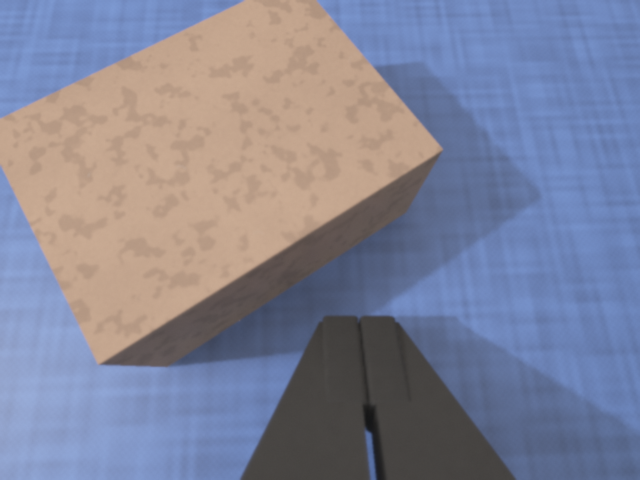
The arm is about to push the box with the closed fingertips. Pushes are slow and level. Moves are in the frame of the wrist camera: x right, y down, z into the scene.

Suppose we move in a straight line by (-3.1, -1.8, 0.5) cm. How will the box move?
It slides, and turns clockwise by about 25° (seen from above).

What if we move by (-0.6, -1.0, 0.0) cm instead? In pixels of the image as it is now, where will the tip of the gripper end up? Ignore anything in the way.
(328, 283)

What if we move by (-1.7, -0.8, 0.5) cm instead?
(283, 293)
